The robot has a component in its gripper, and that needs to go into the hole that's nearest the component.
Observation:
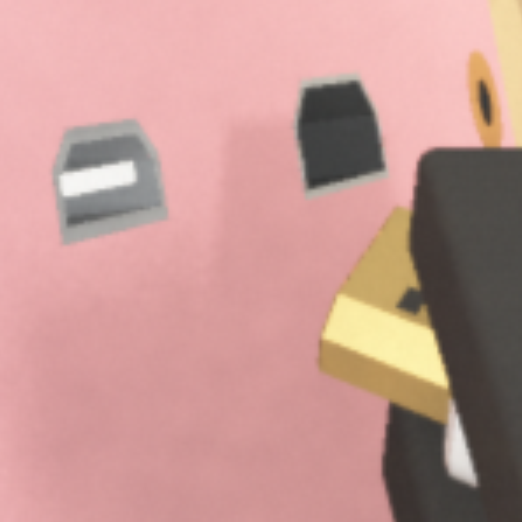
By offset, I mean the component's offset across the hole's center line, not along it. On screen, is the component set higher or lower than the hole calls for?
lower
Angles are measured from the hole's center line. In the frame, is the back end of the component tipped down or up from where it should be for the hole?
down
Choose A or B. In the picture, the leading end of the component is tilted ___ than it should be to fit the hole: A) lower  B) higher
B
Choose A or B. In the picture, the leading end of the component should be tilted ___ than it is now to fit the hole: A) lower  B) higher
A
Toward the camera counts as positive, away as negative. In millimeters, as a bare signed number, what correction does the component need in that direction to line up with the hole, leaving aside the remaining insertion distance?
7
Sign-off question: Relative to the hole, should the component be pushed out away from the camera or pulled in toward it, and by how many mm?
In toward the camera, 7 mm
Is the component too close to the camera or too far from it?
Too far
